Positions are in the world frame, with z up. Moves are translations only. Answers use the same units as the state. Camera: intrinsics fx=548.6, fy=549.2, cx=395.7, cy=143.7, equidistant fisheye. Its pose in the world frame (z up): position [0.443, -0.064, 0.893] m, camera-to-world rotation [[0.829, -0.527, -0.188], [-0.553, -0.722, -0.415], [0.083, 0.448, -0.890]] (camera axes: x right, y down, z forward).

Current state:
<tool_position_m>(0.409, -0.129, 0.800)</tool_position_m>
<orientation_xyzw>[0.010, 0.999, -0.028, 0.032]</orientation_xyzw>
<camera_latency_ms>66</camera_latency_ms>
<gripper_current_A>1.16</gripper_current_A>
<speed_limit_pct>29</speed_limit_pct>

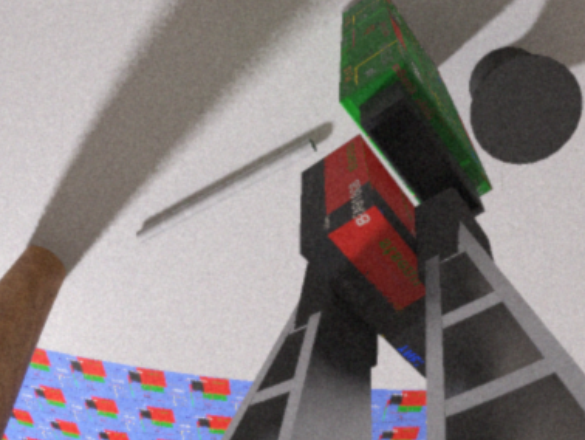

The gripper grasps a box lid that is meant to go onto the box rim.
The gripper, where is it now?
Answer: (0.409, -0.129, 0.800)
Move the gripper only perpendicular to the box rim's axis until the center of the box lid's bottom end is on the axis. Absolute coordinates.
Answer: (0.423, -0.129, 0.800)
